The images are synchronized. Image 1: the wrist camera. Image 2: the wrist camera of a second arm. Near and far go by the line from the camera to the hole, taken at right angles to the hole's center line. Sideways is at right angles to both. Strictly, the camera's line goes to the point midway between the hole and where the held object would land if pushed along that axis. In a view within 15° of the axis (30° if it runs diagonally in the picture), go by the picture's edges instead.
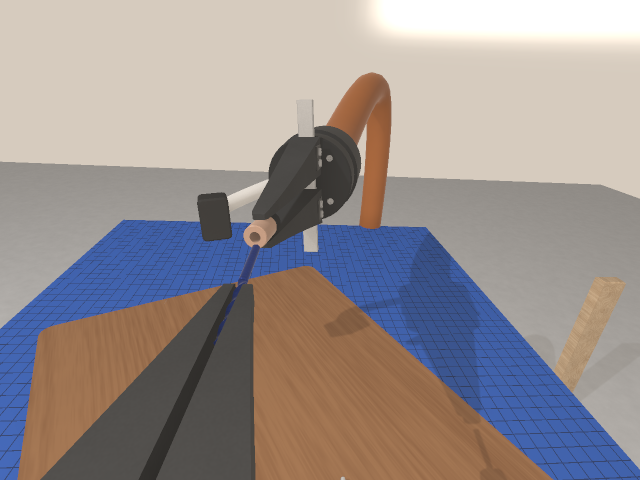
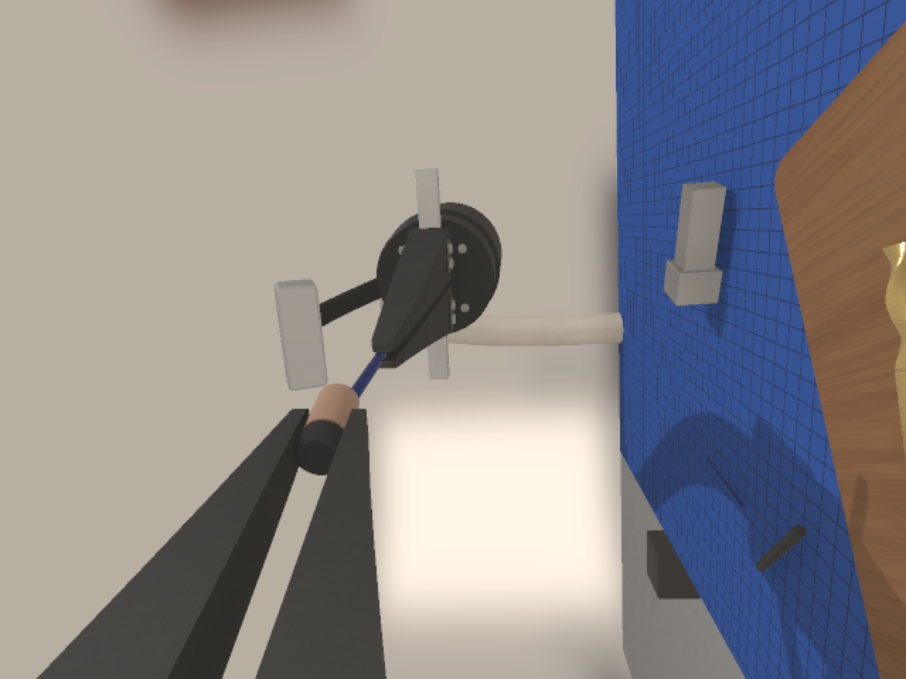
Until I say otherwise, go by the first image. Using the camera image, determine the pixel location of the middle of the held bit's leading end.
[256, 247]

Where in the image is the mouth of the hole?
[255, 237]

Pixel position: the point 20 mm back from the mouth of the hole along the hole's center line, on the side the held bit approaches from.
[238, 254]

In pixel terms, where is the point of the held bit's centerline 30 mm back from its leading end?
[241, 286]

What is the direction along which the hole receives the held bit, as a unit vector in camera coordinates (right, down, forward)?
[0.16, -0.35, 0.92]

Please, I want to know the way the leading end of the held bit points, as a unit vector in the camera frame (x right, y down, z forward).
[0.03, -0.46, 0.89]

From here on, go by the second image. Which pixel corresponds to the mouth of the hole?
[338, 400]

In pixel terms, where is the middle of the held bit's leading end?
[353, 396]

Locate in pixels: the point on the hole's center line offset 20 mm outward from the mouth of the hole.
[351, 364]

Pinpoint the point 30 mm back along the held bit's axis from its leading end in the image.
[379, 357]

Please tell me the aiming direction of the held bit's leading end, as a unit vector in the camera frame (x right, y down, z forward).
[-0.11, 0.33, -0.94]

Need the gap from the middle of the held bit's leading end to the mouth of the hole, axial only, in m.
0.0057 m

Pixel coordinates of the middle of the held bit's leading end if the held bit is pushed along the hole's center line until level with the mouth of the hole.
[349, 407]

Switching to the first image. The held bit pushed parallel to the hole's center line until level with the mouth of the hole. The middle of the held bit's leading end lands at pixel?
[260, 242]

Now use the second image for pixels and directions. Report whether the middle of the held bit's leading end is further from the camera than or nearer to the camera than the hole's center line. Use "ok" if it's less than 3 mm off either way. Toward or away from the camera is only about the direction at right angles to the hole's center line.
ok

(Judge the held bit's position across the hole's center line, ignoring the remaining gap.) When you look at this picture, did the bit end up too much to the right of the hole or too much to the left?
right

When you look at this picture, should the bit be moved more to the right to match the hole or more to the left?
left

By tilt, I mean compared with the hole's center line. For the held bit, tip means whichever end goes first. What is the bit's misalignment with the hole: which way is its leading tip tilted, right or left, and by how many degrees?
Left, 9 degrees

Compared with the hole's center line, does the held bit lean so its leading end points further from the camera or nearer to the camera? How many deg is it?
Nearer, 5 degrees
